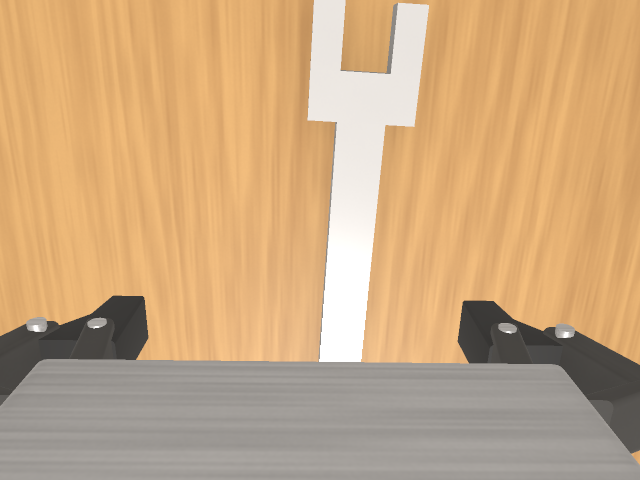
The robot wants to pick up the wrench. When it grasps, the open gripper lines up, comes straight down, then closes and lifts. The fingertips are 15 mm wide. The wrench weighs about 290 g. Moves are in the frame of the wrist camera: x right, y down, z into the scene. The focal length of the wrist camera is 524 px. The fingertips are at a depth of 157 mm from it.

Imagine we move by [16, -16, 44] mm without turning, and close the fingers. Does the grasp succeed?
Yes
